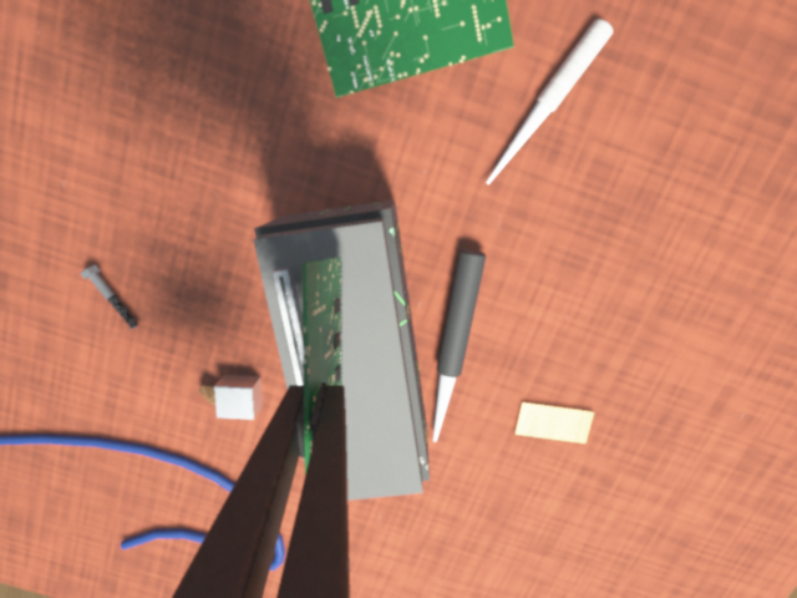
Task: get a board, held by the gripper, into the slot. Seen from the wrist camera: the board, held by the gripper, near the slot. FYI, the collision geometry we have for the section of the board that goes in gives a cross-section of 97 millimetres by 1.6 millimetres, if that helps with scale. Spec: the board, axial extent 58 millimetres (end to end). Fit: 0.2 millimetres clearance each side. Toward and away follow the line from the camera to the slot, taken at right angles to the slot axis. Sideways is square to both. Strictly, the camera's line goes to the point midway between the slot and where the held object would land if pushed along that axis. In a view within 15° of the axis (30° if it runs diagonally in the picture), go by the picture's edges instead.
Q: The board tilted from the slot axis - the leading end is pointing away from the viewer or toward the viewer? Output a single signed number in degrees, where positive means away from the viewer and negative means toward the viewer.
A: 8

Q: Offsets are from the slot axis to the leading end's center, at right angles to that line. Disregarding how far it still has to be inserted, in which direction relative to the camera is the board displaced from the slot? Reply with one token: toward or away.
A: toward

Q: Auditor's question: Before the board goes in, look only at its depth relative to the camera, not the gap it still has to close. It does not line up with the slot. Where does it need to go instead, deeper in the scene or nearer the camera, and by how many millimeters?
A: Deeper in the scene, 16.4 mm

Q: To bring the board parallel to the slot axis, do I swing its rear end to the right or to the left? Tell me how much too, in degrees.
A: right, 6°

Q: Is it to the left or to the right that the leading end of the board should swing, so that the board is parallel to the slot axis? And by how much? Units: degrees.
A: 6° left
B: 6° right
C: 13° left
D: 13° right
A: A

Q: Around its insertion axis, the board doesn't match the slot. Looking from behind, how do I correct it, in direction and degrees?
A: Counter-clockwise by 8°

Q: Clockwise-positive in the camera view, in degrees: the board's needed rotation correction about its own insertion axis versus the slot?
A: -8°

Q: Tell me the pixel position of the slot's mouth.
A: (302, 377)

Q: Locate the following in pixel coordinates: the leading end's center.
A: (340, 368)

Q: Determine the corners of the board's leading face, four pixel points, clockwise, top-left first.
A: (338, 263), (342, 263), (343, 468), (339, 468)

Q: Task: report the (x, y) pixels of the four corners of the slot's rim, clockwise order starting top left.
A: (279, 281), (284, 280), (323, 463), (319, 463)

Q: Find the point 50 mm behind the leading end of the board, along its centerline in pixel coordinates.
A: (312, 408)

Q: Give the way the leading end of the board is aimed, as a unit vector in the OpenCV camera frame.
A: [0.06, -0.12, 0.99]

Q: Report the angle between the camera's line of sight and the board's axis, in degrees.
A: 19°
